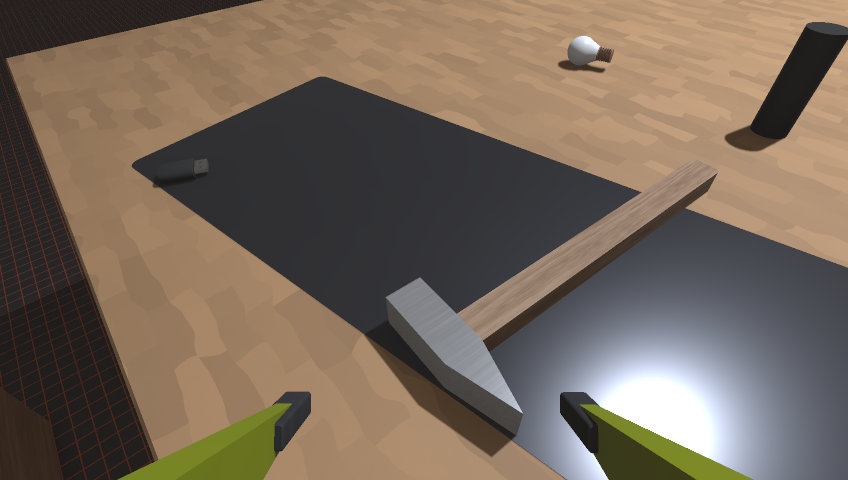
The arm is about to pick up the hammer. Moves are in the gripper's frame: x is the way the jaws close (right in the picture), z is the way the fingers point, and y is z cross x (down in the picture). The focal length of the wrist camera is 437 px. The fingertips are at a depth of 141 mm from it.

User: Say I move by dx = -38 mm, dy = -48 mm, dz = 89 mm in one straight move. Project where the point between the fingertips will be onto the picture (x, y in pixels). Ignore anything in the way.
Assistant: (361, 252)

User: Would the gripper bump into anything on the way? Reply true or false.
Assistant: false
